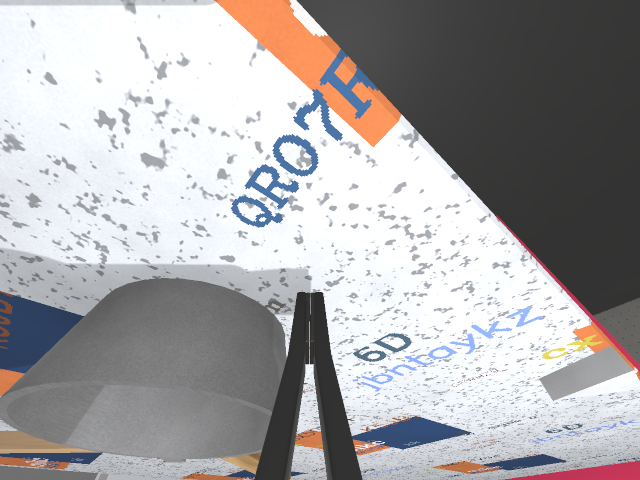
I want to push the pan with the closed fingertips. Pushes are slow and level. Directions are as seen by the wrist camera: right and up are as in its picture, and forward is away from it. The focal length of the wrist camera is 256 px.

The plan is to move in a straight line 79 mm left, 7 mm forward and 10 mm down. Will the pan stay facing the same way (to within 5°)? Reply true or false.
false

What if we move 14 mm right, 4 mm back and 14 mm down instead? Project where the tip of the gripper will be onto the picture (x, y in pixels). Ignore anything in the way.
(342, 340)

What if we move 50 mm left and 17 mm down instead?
(199, 342)

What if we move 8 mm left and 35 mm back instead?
(278, 334)

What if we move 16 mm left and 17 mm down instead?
(275, 343)

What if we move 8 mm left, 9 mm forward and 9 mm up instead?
(294, 281)

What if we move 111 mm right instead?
(556, 305)
